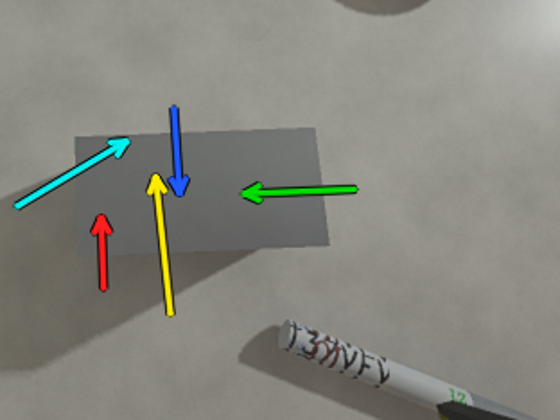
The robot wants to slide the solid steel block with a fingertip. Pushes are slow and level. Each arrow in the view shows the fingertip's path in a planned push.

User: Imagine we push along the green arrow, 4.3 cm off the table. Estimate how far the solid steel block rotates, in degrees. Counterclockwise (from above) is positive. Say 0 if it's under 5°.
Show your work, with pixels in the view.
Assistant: The push goes from (354, 189) to (244, 193).
In the view, it goes mostly left.
The center of mass is at (186, 197).
The push's line passes through the center of mass.
Pushing left, through the center of mass, slides it with almost no turn.
Answer: 0
